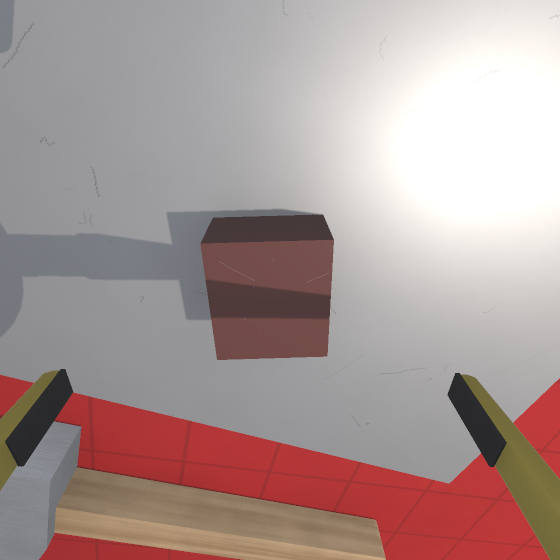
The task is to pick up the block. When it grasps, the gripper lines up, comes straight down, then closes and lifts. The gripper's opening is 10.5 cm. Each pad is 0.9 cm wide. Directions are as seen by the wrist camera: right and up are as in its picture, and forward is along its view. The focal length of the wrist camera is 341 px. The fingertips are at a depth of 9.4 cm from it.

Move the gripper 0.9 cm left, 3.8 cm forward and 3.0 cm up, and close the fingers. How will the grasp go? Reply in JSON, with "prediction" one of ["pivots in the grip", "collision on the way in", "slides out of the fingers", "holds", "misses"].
{"prediction": "holds"}

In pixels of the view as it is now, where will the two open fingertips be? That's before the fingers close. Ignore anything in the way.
(108, 272) and (380, 277)

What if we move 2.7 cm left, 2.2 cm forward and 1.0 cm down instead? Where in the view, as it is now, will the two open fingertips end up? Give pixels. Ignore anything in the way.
(29, 390) and (340, 392)

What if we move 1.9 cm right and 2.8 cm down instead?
(141, 483) and (519, 483)
